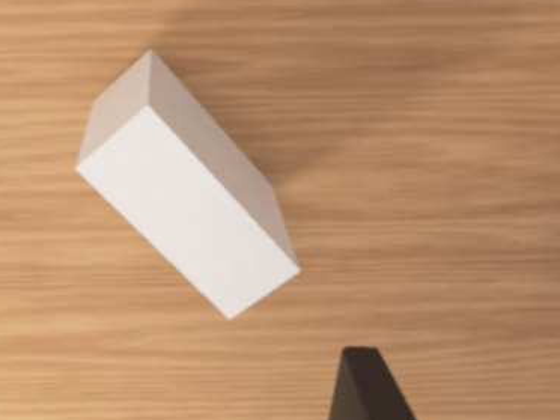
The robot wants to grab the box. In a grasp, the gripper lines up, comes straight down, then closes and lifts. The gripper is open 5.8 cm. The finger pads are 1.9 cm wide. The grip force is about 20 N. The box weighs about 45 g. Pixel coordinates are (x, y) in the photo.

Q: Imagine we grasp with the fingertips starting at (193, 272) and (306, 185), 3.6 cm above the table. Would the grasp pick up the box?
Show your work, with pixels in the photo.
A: Way in: clear.
The fingers overlap it by 3.6 cm from their tips.
Width at the pads: 3.1 cm
Once gripped, the pads press on it head-on.
Weight: about 45 g
Center of mass: (188, 178), 3.5 cm horizontally from the middle of where it's gripped
The pads can hold that.
Answer: Yes.
